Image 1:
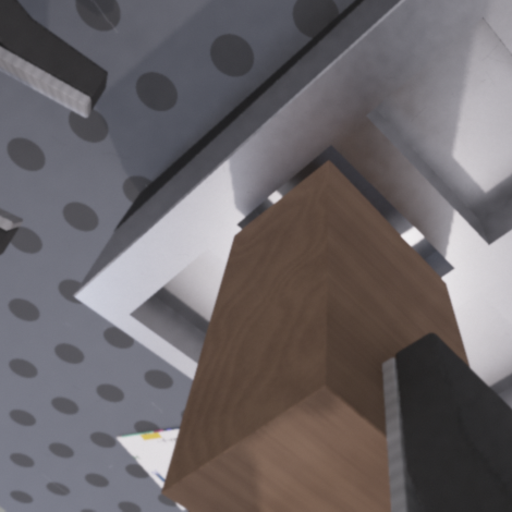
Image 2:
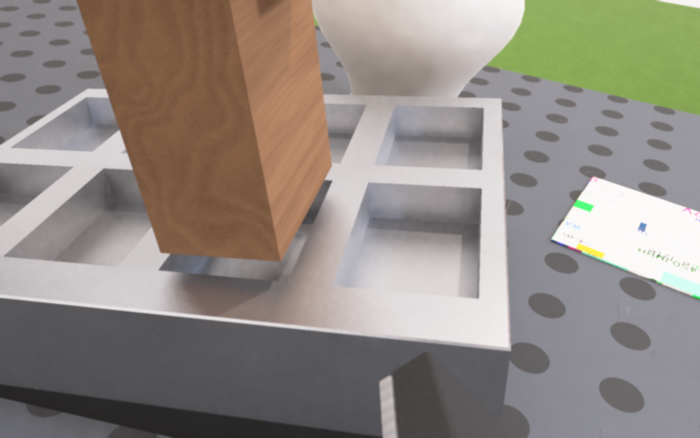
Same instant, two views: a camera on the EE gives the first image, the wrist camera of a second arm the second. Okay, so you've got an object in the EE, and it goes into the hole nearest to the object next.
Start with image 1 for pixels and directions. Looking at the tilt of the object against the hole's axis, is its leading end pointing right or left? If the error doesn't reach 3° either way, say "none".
none
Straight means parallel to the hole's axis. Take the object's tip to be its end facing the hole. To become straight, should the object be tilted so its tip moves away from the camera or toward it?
It should be tilted so its tip moves toward the camera.
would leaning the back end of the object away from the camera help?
yes
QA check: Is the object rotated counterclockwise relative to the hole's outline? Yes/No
No
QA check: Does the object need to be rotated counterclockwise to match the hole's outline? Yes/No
Yes
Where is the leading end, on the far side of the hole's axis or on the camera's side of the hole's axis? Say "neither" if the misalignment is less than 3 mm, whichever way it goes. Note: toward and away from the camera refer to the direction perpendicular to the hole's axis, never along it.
neither
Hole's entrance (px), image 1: [348, 246]
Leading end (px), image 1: [343, 259]
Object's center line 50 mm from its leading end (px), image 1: [347, 411]
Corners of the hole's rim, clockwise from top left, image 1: [236, 224], [331, 144], [455, 268], [362, 332]
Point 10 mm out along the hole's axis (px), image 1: [348, 269]
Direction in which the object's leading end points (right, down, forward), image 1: [-0.03, -0.46, 0.89]
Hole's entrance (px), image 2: [254, 220]
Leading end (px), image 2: [254, 205]
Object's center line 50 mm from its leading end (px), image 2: [214, 16]
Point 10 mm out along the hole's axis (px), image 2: [249, 189]
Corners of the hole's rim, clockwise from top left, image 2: [229, 174], [332, 180], [287, 281], [157, 270]
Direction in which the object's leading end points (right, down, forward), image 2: [0.09, 0.84, 0.54]
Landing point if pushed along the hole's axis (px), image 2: [257, 222]
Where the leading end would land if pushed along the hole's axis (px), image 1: [343, 247]
